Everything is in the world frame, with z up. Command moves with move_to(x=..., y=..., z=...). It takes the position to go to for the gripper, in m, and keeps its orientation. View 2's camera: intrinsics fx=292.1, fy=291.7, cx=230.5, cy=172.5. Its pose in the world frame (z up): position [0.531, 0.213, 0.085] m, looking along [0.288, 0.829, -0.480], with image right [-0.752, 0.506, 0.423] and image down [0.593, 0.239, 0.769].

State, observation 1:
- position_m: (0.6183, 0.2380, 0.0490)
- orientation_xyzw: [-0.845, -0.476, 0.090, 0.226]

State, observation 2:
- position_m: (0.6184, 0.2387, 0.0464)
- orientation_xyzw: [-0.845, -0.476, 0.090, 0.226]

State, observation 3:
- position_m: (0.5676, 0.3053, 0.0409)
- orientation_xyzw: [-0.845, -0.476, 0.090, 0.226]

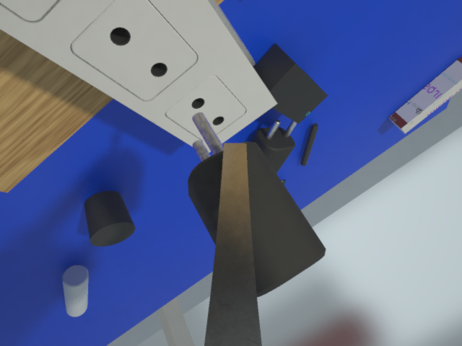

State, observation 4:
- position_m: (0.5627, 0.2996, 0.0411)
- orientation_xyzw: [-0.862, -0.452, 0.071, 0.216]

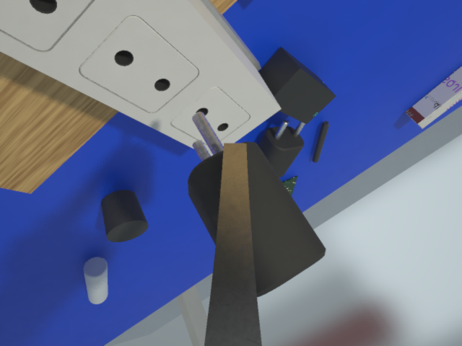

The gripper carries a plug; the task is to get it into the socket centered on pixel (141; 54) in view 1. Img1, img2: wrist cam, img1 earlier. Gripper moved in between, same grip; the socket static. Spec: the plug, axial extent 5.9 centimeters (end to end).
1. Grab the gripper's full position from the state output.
(0.5627, 0.2996, 0.0411)
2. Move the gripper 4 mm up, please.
move_to(x=0.5627, y=0.2996, z=0.0451)
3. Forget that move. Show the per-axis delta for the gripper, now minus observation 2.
(-0.0557, 0.0609, -0.0053)
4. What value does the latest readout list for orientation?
[-0.862, -0.452, 0.071, 0.216]
